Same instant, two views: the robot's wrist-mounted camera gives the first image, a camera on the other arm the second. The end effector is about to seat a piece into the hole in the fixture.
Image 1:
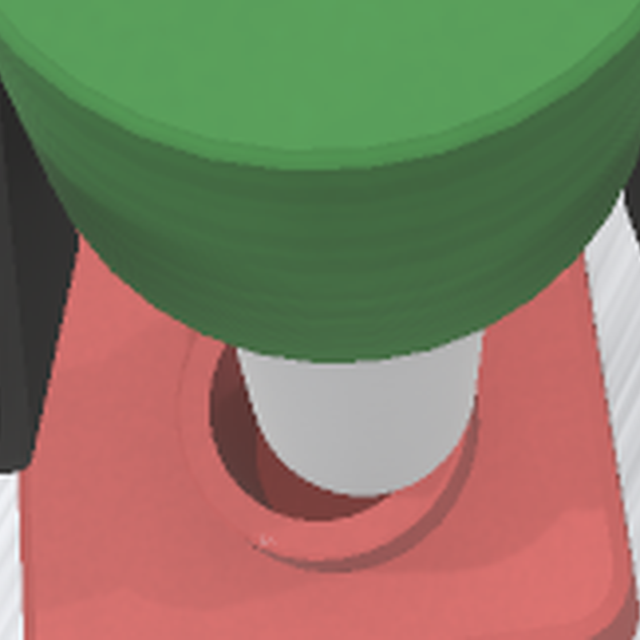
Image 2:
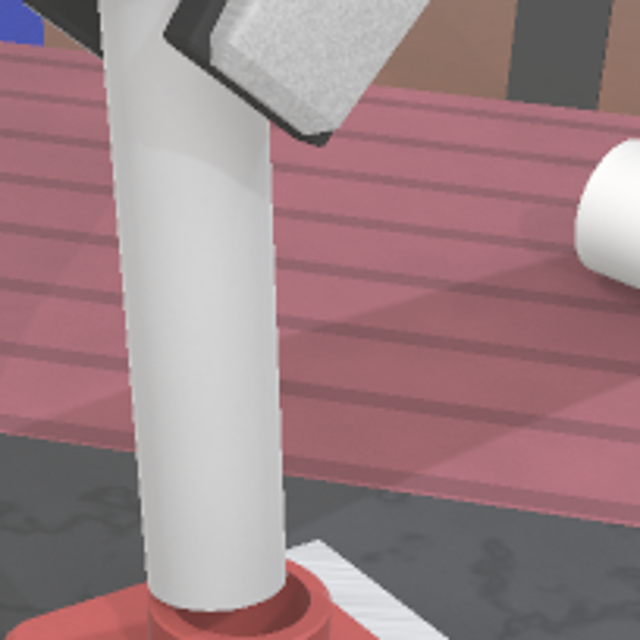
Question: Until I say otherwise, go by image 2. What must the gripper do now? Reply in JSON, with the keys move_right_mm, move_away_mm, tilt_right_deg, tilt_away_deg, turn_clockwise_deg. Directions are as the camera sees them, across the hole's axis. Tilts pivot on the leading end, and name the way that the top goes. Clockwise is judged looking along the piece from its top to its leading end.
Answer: {"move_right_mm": 2.7, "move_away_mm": -2.2, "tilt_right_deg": 4, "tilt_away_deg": -5, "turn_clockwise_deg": 0}
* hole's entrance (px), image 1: [320, 401]
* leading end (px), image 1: [363, 377]
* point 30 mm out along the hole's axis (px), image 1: [248, 312]
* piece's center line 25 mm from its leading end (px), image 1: [357, 291]
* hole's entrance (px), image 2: [240, 597]
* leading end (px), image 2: [217, 578]
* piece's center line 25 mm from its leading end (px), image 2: [204, 374]
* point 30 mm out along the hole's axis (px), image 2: [247, 359]
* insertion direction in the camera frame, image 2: [-0.06, 0.80, 0.60]
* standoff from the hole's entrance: 1 mm
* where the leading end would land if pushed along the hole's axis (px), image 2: [216, 586]
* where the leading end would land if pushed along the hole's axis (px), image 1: [365, 380]
